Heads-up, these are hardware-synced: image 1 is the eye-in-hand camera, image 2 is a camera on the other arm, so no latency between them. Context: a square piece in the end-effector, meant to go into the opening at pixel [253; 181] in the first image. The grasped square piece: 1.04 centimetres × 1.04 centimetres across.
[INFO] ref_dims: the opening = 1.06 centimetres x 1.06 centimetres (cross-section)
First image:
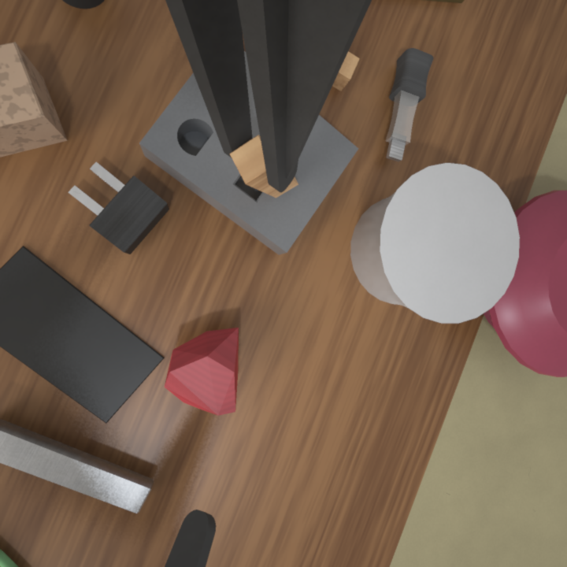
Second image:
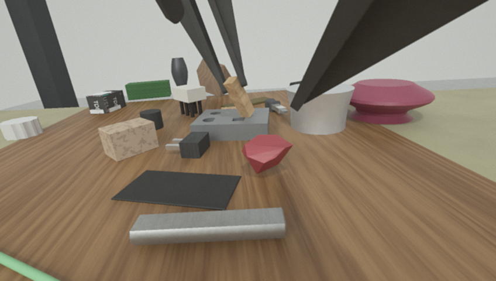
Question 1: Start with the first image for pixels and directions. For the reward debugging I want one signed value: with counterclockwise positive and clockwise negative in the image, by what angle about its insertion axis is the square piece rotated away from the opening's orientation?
-26.5°
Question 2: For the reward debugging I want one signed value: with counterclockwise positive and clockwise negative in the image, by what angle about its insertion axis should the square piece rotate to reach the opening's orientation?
26.5°
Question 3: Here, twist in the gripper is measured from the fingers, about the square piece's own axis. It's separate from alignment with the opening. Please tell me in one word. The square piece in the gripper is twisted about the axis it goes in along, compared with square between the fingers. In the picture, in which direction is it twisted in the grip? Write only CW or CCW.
CW
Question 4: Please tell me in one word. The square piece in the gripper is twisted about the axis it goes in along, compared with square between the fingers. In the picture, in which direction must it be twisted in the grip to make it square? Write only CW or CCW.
CCW
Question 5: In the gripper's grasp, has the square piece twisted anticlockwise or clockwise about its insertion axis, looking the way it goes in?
Clockwise
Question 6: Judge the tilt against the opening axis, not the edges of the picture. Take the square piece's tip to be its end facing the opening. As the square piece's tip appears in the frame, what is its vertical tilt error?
Tip tilted up
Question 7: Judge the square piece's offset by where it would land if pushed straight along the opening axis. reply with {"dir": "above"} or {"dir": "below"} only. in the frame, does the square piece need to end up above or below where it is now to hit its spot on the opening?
{"dir": "below"}
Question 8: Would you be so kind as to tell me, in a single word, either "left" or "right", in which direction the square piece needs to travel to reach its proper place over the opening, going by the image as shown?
left
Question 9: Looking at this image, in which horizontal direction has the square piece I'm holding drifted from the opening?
To the right.
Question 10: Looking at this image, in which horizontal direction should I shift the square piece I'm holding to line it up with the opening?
To the left.
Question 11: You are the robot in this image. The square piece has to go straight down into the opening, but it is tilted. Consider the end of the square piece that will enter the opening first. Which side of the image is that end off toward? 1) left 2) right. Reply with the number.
2
